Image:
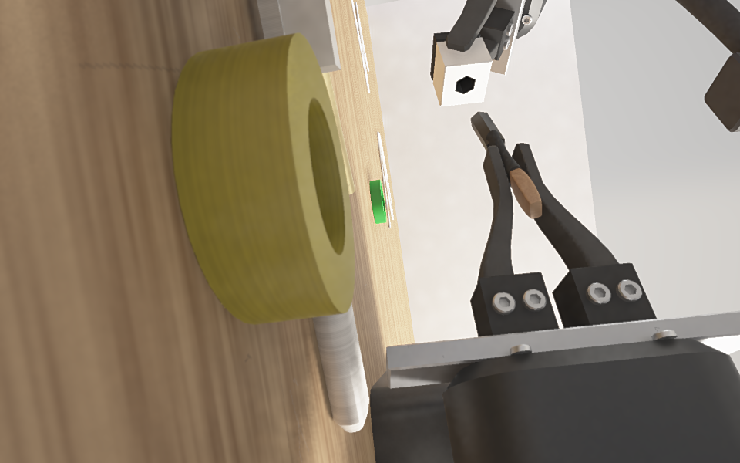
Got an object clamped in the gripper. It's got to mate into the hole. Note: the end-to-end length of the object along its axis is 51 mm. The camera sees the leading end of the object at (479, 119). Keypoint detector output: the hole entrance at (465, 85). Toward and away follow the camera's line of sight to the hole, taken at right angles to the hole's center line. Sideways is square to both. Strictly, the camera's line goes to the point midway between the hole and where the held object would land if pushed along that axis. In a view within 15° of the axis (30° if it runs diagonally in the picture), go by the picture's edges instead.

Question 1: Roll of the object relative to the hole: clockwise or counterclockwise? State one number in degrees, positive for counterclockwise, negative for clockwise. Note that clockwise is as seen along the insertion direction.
14
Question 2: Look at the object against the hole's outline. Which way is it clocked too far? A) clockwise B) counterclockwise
B
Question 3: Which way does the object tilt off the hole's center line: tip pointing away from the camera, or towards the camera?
away
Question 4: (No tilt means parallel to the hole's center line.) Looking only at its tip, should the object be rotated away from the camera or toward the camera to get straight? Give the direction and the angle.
Toward the camera, 7°
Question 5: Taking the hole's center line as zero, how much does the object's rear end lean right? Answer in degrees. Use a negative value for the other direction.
7
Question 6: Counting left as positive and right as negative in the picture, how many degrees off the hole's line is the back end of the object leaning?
-7°
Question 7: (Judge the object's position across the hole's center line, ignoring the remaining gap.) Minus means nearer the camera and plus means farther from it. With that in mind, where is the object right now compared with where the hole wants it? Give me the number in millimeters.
+1.7 mm
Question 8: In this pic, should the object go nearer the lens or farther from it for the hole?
Nearer
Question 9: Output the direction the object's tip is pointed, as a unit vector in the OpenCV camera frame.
[-0.16, -0.71, 0.68]
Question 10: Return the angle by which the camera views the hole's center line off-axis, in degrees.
41
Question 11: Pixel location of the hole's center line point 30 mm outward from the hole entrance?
(485, 137)
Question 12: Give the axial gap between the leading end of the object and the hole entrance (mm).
18.5
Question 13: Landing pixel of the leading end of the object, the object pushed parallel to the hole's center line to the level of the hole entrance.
(467, 88)
